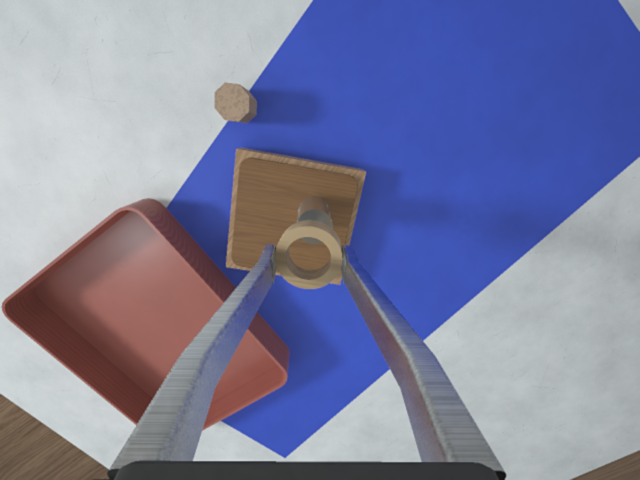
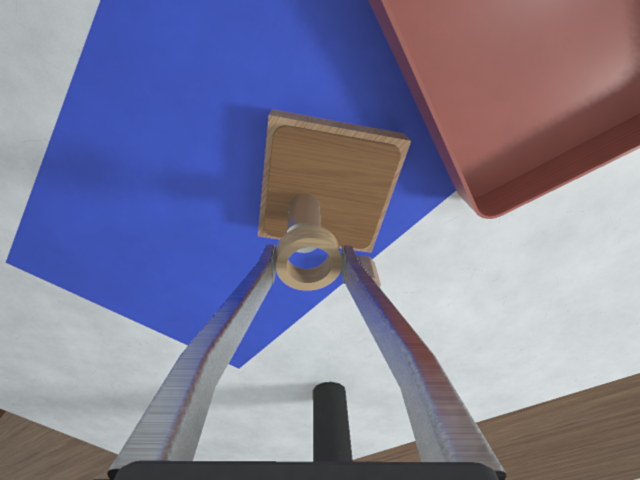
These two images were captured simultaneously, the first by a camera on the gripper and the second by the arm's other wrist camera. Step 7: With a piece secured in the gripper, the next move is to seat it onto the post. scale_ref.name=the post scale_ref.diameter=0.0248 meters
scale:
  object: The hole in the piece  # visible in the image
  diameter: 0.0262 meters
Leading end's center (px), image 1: (310, 250)
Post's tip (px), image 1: (314, 227)
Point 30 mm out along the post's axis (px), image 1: (315, 241)
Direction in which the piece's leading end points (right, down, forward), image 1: [0.08, -0.33, 0.94]
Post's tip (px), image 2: (303, 238)
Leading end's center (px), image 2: (307, 252)
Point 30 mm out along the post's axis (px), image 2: (302, 265)
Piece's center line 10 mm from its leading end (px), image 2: (309, 262)
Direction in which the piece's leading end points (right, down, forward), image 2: [-0.08, -0.56, 0.82]
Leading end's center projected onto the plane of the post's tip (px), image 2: (307, 229)
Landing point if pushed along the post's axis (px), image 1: (310, 236)
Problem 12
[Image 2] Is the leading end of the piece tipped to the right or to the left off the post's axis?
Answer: Left
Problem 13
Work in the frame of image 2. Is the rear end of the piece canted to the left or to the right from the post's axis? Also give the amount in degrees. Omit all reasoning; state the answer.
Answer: 5 deg right
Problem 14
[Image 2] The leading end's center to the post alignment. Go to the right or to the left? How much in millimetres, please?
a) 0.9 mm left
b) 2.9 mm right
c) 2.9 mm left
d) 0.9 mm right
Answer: c
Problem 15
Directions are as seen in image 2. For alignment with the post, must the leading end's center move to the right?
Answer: No
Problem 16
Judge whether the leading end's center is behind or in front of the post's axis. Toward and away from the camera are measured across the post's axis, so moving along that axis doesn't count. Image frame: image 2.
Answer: In front
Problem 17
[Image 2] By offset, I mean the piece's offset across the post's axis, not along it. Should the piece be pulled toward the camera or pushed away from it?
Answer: pushed
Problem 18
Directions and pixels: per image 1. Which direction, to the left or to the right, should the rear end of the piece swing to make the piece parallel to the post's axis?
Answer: Right
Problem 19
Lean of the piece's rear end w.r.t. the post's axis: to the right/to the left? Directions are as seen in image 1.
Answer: Left
